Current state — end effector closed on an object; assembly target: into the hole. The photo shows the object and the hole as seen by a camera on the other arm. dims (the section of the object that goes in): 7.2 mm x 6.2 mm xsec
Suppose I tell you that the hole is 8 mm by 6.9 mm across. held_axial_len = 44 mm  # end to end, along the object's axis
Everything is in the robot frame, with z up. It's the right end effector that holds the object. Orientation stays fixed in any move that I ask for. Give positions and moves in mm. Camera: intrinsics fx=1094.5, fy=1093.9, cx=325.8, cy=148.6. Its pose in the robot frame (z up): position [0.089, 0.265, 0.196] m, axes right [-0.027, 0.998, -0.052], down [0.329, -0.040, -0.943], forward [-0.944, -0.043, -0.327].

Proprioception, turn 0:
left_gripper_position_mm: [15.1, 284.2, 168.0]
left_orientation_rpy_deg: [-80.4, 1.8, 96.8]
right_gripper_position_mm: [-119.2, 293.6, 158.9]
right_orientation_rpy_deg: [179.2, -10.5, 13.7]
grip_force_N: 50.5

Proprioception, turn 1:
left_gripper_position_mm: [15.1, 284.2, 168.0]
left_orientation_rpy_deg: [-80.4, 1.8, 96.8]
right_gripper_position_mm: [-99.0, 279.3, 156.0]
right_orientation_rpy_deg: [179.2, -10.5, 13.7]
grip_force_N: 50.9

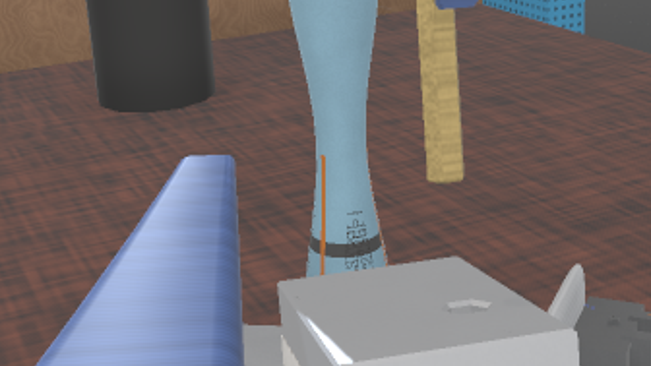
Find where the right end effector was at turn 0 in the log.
[-119.2, 293.6, 158.9]
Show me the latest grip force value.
50.9 N
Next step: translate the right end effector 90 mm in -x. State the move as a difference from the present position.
[-90.0, 0.0, 0.0]
